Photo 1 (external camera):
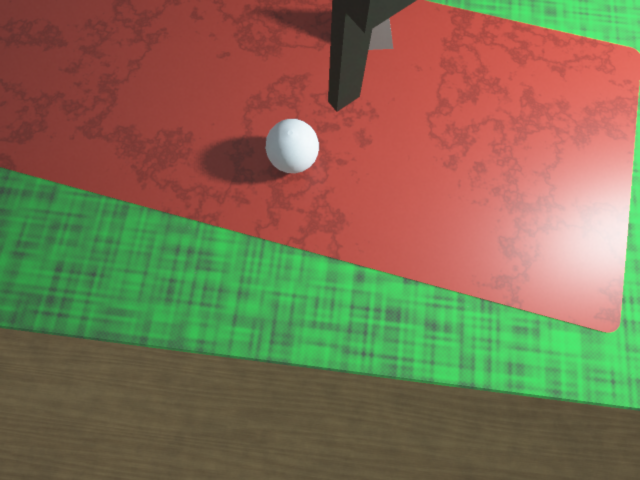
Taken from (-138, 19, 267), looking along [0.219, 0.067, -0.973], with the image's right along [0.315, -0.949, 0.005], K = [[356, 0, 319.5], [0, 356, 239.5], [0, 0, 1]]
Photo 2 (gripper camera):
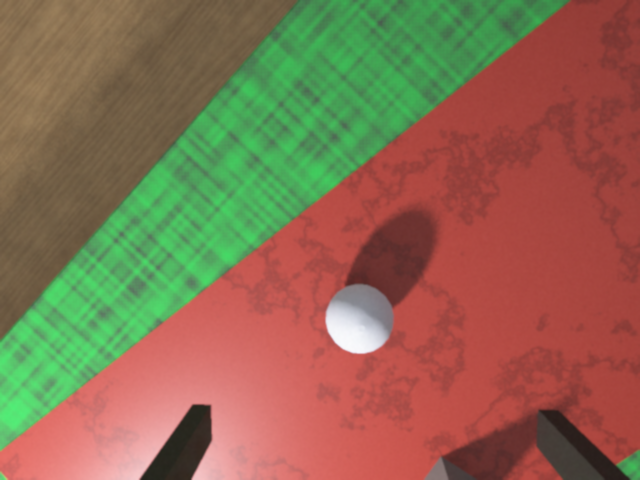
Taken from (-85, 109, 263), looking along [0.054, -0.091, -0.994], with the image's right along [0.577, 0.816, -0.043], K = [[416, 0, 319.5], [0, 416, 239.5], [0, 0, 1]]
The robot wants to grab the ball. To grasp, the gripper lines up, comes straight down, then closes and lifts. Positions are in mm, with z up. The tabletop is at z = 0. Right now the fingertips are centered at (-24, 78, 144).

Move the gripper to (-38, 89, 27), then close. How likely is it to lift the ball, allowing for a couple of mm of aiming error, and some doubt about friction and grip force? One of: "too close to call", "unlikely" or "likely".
unlikely

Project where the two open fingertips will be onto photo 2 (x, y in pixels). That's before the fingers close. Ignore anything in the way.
(273, 286) and (442, 287)
